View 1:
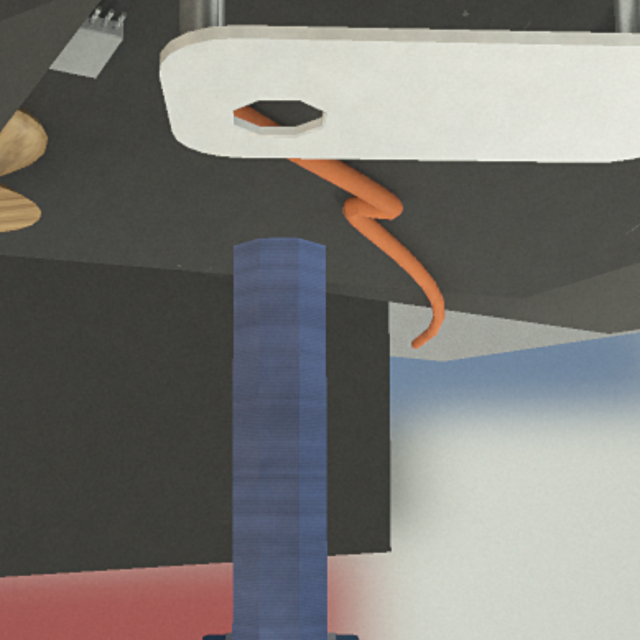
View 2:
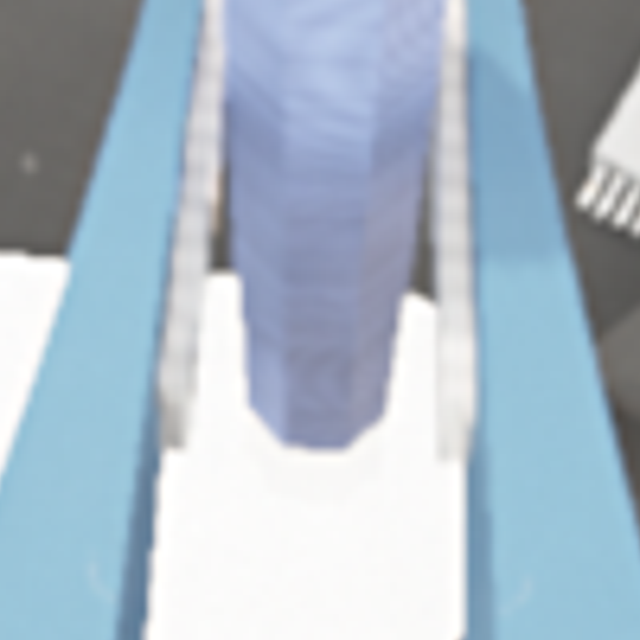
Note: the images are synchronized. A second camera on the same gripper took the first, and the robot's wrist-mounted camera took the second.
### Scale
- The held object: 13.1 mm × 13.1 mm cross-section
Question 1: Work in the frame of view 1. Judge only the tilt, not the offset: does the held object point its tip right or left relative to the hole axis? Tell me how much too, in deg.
0°
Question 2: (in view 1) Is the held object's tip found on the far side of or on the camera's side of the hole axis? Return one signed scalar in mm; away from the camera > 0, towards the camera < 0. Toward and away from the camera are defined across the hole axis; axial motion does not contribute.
-1.9
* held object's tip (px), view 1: (279, 251)
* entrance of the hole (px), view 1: (278, 120)
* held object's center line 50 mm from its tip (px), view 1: (280, 598)
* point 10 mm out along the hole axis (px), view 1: (278, 186)
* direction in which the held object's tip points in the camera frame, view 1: [0.00, -1.00, 0.08]
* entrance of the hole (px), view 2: (318, 436)
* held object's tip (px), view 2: (318, 383)
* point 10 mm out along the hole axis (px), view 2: (319, 402)
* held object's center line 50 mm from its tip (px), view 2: (327, 146)
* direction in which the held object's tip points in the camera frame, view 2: [-0.07, 0.41, 0.91]
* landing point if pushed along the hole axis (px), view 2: (315, 454)
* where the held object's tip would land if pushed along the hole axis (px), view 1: (279, 115)
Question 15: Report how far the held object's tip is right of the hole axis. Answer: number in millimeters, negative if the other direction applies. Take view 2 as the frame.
-0.2
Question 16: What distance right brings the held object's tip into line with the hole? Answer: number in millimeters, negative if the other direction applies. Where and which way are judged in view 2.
0.2
